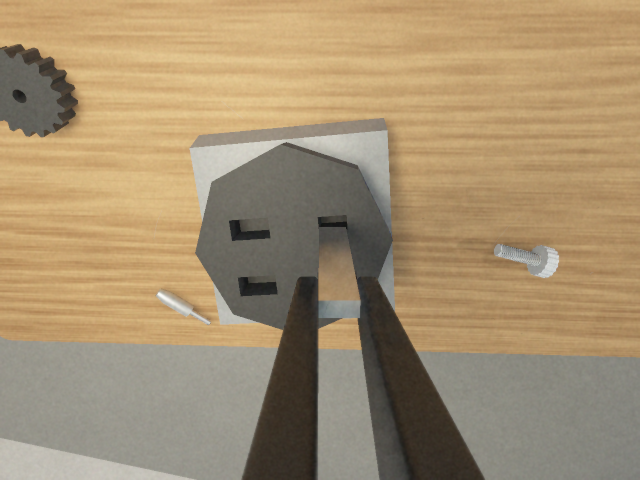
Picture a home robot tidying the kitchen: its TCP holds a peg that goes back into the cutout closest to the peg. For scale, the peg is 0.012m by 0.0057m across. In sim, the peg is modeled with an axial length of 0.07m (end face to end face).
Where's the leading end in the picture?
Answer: [332, 232]

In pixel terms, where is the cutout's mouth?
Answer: [332, 223]

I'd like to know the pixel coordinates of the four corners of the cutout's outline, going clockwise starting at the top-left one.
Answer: [317, 217], [346, 214], [347, 230], [319, 232]

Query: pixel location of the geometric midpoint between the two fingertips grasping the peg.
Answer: [337, 290]

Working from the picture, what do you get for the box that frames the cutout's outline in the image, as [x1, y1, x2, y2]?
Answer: [317, 214, 347, 232]

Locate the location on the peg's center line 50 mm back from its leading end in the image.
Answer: [336, 279]

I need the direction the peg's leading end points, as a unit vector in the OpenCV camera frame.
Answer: [0.00, -0.33, 0.94]

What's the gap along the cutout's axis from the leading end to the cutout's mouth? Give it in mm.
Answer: Hard to tell when looking along the axis: probably 0 to 15 mm. A side view would help.

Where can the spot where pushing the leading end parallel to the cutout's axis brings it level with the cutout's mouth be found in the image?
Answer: [333, 227]

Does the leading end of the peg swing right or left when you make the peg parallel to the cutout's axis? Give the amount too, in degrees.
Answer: right, 4.0 degrees

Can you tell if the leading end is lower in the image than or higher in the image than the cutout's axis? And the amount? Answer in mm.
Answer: lower, 1.8 mm

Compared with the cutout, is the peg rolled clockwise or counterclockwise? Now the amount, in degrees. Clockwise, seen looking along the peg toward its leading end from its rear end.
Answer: clockwise, 5.2 degrees

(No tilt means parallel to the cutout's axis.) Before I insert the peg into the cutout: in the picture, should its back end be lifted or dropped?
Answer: Lifted

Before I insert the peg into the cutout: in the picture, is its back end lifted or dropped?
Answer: Dropped
